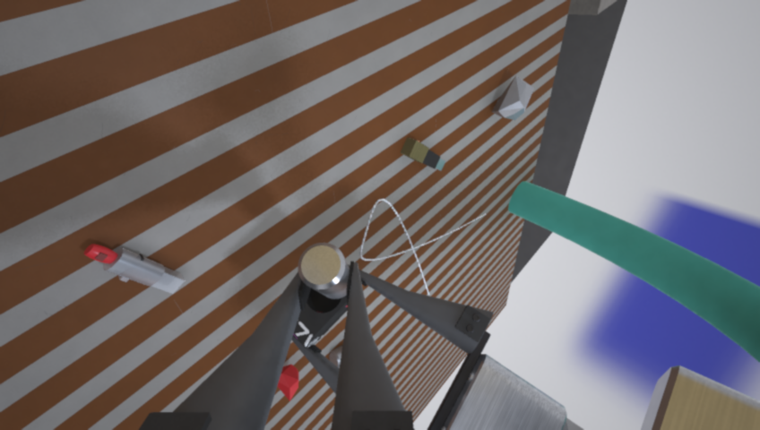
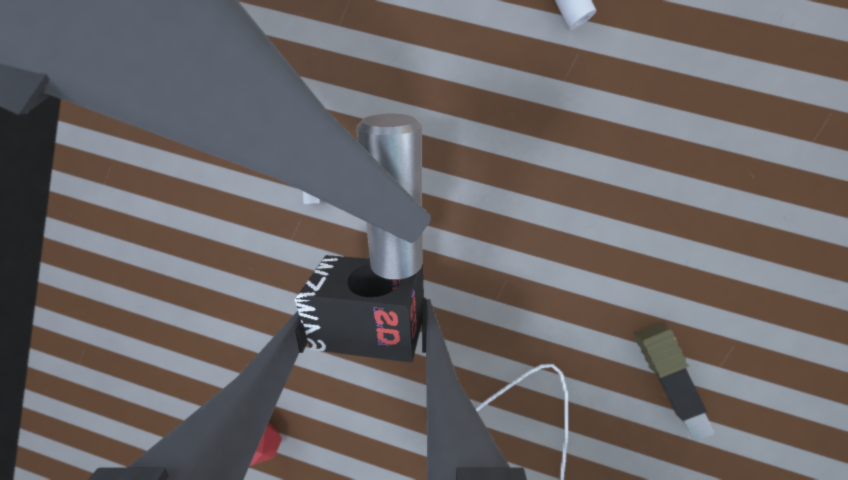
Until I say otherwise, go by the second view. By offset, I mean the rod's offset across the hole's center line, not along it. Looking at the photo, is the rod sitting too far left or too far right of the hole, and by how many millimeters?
Too far right, 10.4 mm
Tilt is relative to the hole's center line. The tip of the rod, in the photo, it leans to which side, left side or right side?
left
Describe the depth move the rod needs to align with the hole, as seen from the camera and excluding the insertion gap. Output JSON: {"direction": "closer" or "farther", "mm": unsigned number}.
{"direction": "farther", "mm": 5.7}
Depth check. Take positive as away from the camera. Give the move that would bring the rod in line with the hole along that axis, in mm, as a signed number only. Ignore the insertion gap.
+5.7
